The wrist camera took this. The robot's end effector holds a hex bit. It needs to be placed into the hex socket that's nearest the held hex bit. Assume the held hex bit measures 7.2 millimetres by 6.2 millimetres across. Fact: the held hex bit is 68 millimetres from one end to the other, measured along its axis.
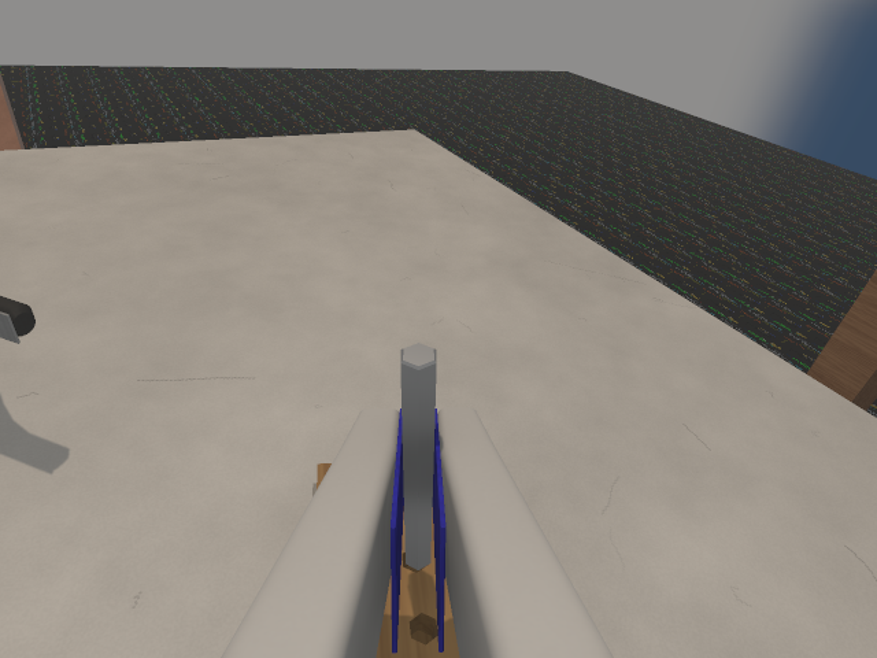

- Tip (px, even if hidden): (418, 557)
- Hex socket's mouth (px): (414, 559)
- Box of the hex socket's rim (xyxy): [401, 547, 427, 572]
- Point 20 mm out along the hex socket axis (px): (422, 513)
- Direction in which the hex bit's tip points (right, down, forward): [-0.02, 0.78, 0.62]
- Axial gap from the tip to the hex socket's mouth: 7 mm
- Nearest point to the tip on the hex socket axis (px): (417, 543)
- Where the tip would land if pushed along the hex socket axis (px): (415, 573)
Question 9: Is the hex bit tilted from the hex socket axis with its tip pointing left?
No
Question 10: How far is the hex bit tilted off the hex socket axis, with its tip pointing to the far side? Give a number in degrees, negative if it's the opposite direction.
3.6
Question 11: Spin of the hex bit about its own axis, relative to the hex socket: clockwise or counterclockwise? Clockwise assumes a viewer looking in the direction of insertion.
Clockwise
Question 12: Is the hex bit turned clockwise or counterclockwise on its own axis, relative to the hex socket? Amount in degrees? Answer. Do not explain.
7.2° clockwise
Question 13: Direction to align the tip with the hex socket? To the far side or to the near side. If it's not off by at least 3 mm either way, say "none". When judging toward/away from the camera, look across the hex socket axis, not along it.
Far side
